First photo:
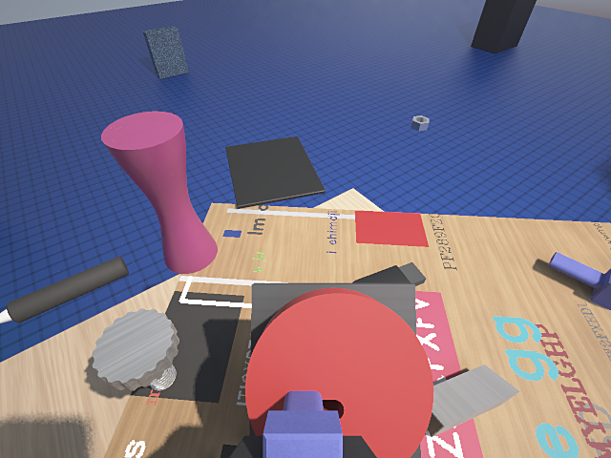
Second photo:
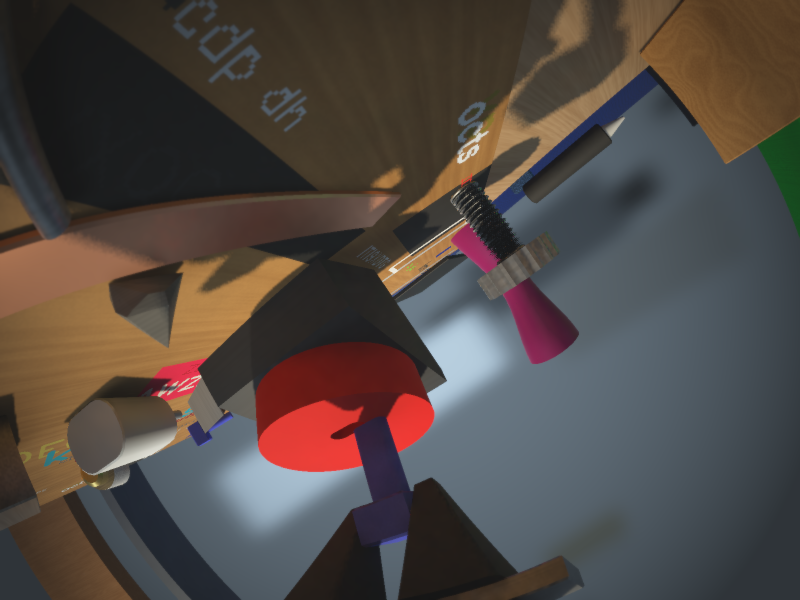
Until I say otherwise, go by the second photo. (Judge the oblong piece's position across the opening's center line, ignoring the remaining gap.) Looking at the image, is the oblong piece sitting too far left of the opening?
No
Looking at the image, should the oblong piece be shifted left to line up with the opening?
Yes
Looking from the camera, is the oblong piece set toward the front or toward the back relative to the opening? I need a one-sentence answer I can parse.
It is set toward the front.
